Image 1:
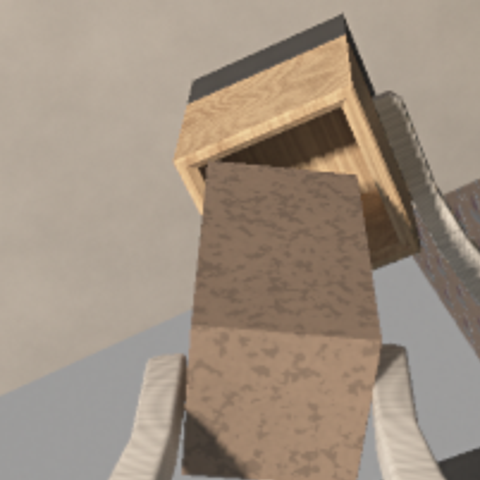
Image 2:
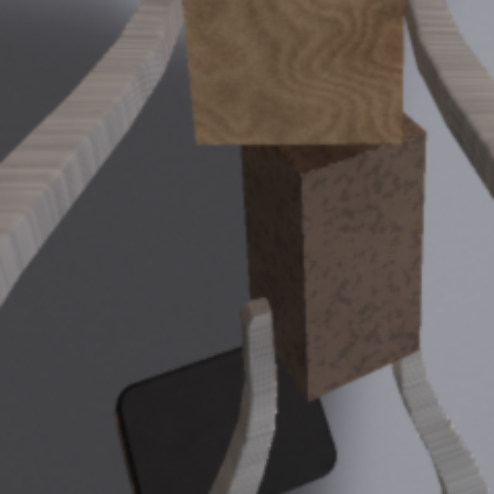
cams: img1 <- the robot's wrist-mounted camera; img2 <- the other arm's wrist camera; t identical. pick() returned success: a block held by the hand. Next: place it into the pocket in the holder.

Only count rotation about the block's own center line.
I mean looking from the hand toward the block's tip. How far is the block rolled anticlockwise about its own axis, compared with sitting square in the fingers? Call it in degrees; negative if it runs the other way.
-10

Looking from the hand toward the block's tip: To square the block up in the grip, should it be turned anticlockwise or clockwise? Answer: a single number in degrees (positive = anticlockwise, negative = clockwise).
10

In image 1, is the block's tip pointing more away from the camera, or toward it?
away

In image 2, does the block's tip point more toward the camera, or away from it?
toward
